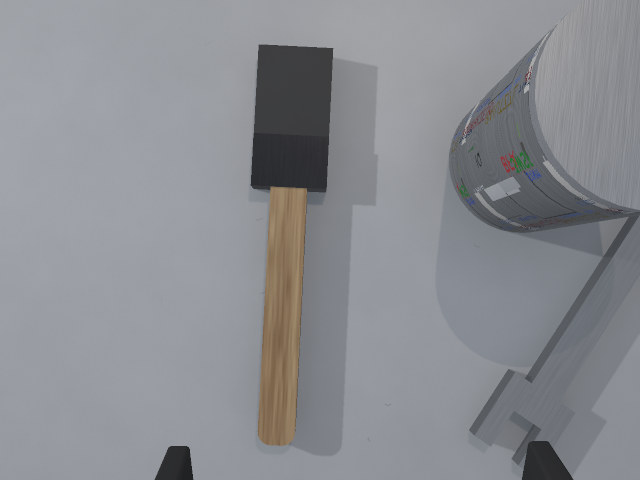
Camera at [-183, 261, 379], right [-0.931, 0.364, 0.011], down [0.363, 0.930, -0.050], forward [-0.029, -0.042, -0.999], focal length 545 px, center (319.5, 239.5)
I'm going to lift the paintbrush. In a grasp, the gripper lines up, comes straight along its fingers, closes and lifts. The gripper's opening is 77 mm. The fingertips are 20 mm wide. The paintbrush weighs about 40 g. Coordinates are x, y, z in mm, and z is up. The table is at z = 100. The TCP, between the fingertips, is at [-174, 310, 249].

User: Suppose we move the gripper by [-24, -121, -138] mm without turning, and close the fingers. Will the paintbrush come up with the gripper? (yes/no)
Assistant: yes

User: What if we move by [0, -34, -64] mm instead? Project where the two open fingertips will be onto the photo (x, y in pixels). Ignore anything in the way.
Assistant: [200, 319] and [417, 316]

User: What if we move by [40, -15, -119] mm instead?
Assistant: [156, 378] and [327, 376]

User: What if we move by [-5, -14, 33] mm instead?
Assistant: [150, 467] and [590, 461]
